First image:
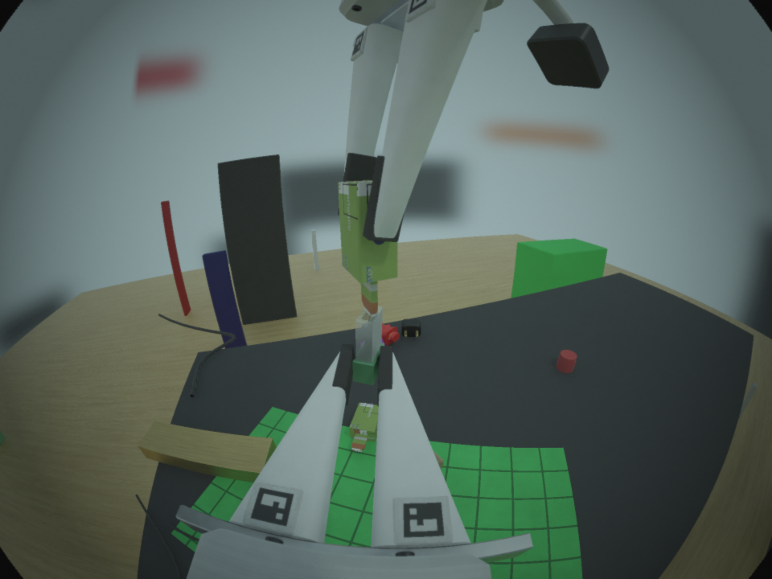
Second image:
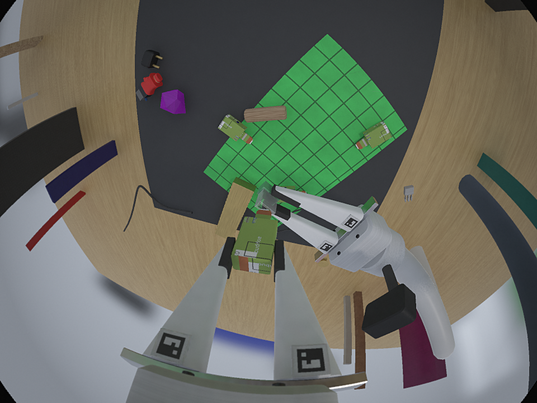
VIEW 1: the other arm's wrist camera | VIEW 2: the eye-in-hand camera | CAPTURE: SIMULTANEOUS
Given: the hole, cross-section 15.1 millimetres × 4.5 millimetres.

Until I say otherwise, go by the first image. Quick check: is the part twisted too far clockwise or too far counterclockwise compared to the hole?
counterclockwise
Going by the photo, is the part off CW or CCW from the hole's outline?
It's off 38° CCW.
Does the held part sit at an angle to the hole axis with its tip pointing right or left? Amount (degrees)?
right, 3°
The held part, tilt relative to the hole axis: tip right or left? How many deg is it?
right, 3°
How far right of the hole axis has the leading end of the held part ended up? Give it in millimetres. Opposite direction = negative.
0.0
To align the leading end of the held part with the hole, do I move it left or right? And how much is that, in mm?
0.0 mm
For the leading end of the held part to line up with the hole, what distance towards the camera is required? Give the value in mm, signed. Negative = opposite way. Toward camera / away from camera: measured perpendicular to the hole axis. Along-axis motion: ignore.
-0.1
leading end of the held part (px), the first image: (369, 312)
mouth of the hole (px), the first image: (369, 313)
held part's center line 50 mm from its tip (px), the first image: (366, 214)
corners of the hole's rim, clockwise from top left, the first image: (369, 306), (377, 307), (369, 320), (361, 319)
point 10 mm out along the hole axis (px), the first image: (370, 295)
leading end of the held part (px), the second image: (265, 210)
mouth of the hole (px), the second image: (264, 209)
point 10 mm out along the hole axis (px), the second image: (263, 216)
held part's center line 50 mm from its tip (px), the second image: (254, 249)
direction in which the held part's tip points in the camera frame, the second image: [0.14, -0.58, 0.80]
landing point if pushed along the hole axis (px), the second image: (265, 209)
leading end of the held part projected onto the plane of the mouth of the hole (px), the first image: (369, 313)
